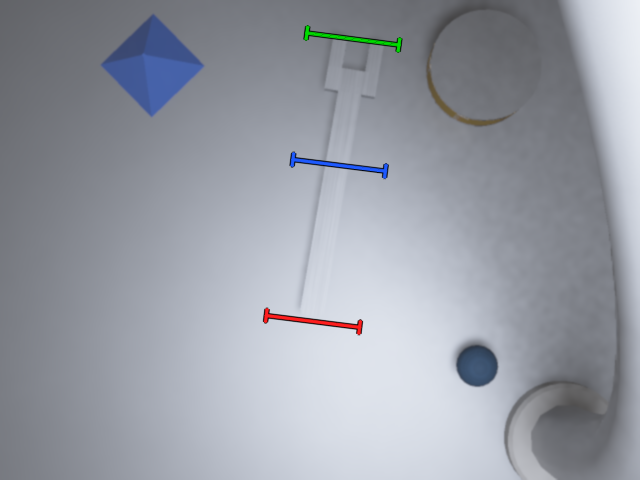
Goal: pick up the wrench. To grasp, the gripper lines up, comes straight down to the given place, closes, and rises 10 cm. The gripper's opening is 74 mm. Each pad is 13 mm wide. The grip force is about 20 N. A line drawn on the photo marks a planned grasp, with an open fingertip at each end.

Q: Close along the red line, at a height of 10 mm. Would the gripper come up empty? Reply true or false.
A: true
